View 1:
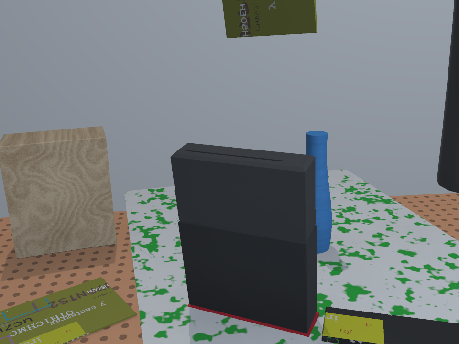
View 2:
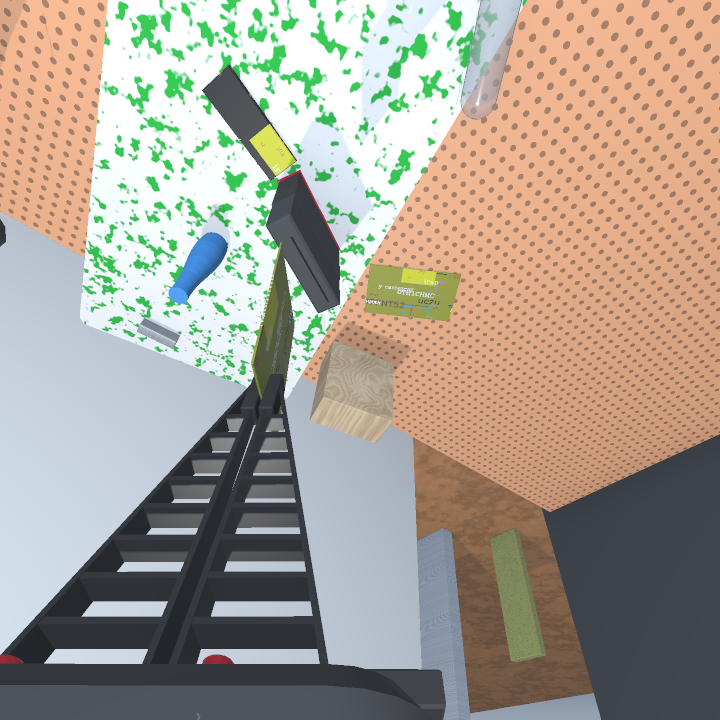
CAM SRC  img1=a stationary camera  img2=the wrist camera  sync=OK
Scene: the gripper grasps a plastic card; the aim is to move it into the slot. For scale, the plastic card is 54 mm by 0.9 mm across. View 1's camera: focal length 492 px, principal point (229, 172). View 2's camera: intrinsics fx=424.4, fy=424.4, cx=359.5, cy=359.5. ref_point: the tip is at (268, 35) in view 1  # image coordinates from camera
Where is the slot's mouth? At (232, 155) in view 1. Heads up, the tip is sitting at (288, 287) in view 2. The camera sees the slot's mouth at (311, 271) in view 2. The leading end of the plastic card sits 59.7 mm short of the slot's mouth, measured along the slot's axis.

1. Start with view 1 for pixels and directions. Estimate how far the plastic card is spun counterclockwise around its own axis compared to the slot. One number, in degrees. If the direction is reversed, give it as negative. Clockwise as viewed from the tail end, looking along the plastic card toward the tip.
-23
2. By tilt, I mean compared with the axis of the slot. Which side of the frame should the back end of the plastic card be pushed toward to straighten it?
Right
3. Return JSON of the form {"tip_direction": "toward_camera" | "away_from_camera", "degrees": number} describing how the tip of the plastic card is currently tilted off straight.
{"tip_direction": "toward_camera", "degrees": 6}
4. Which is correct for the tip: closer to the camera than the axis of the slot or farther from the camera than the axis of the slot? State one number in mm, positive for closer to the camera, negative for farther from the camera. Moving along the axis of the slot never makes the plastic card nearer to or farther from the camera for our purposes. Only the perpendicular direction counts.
+8.8
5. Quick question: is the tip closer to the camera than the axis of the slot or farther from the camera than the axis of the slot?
closer
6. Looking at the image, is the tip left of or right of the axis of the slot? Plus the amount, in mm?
20.2 mm right
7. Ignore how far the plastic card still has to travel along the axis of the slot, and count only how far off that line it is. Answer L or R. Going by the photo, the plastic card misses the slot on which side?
R
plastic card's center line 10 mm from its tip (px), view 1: (265, 12)
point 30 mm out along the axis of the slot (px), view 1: (227, 98)
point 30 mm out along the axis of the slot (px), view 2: (309, 292)
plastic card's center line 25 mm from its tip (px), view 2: (282, 315)
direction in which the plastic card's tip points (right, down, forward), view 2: [-0.01, -0.70, 0.71]
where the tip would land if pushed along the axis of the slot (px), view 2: (295, 243)
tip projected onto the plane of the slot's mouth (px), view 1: (273, 160)
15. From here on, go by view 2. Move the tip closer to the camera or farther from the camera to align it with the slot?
farther
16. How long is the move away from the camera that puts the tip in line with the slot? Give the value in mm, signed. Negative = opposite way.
+18.1
